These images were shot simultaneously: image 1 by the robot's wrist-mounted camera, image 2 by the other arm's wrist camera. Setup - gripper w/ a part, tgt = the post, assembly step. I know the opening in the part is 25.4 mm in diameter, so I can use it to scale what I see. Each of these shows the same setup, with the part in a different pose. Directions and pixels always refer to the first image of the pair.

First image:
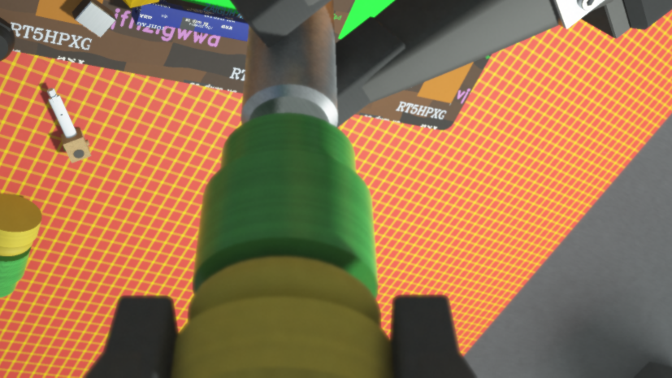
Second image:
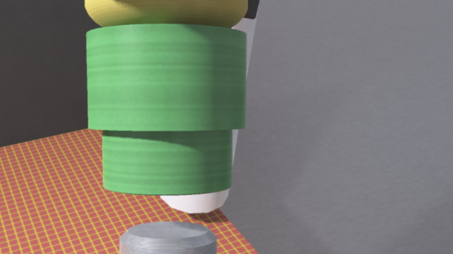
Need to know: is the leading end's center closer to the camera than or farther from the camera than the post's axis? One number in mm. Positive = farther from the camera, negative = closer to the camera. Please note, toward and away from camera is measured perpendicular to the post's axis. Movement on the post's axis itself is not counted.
0.0

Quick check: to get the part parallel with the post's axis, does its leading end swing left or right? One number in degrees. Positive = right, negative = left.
0.0
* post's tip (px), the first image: (289, 125)

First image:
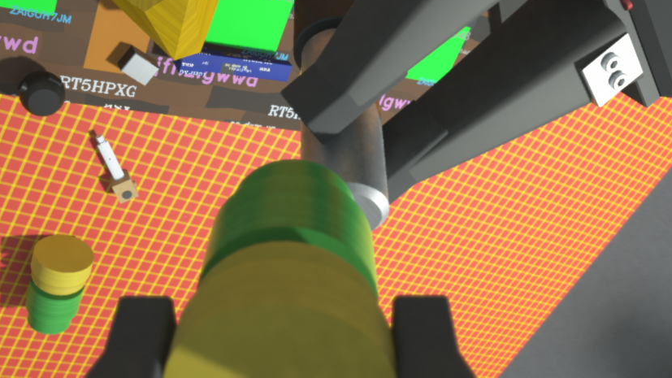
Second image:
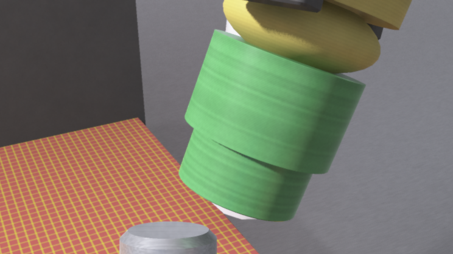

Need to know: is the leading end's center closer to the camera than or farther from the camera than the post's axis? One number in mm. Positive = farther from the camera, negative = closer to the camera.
-12.2

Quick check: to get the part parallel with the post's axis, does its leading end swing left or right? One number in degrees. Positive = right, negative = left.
-0.7
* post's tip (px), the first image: (344, 216)
